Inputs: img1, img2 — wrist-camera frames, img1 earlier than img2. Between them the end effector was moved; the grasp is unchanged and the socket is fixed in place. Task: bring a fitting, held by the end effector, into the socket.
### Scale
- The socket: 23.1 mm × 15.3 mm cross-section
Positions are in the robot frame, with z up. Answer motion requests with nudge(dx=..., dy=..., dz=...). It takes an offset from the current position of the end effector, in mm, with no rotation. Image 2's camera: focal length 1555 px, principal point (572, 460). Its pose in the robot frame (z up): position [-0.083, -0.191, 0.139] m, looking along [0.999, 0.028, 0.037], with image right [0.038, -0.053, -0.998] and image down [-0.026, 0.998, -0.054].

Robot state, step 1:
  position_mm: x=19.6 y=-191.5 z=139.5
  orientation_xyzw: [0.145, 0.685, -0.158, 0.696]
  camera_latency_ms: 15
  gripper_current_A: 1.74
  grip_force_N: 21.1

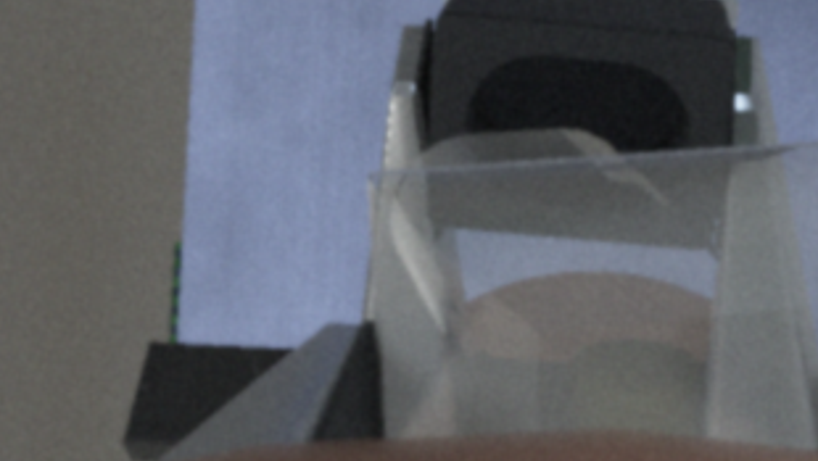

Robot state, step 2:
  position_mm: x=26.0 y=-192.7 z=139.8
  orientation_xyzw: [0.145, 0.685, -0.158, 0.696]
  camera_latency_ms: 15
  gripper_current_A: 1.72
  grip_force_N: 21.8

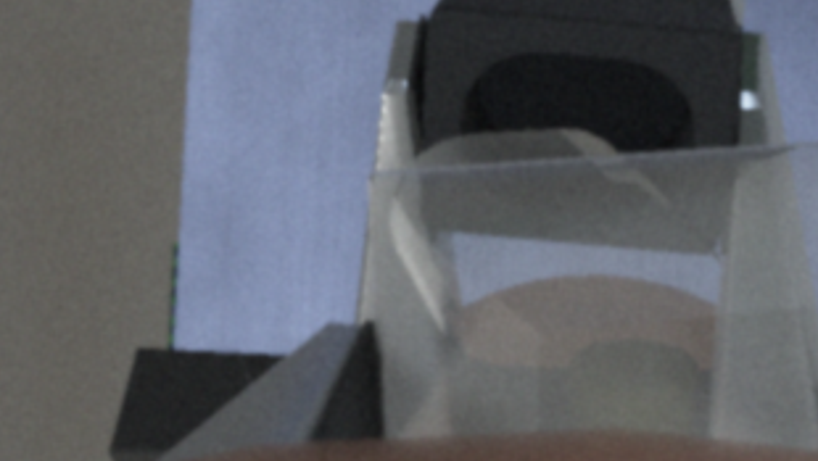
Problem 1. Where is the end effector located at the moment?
x=26.0 y=-192.7 z=139.8

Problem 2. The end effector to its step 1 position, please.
nudge(dx=-6.4, dy=1.2, dz=-0.3)

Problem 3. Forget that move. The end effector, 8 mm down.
nudge(dx=0.0, dy=0.0, dz=-8.0)
